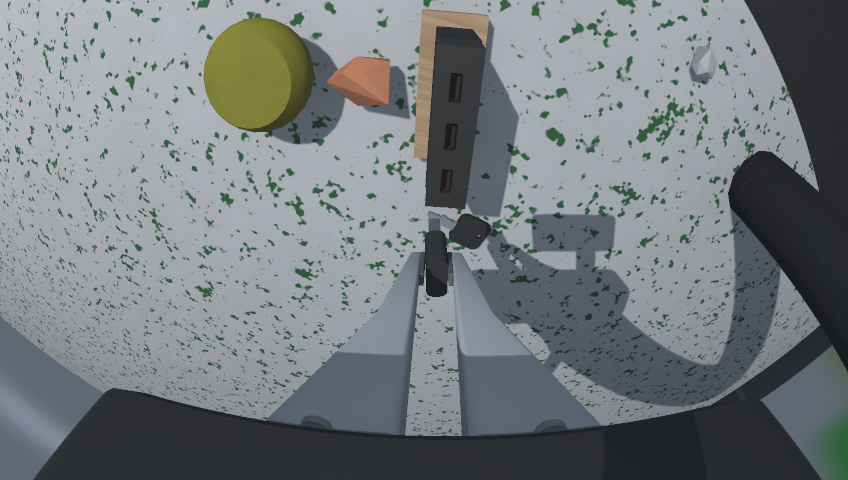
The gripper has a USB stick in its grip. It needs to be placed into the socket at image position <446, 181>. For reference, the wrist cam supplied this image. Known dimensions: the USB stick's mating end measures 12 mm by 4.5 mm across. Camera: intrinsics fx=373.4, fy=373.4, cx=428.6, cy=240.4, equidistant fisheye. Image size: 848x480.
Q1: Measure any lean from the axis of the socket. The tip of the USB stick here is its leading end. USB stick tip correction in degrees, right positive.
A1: 3
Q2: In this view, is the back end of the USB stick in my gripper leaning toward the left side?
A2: No
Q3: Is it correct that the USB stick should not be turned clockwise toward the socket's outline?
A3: No
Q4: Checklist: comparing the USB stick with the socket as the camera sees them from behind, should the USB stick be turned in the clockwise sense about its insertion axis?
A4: Yes
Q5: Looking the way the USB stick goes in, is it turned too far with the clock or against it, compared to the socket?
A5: Against it
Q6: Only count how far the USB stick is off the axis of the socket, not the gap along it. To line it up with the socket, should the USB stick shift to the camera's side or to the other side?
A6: the camera's side
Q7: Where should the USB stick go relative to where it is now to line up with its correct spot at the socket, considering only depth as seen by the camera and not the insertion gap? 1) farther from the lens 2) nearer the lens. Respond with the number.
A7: 2
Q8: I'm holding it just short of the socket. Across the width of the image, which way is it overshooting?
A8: To the left.
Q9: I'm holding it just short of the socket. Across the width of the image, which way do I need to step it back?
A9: To the right.
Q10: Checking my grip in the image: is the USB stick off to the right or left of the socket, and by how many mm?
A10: Left, 5.4 mm
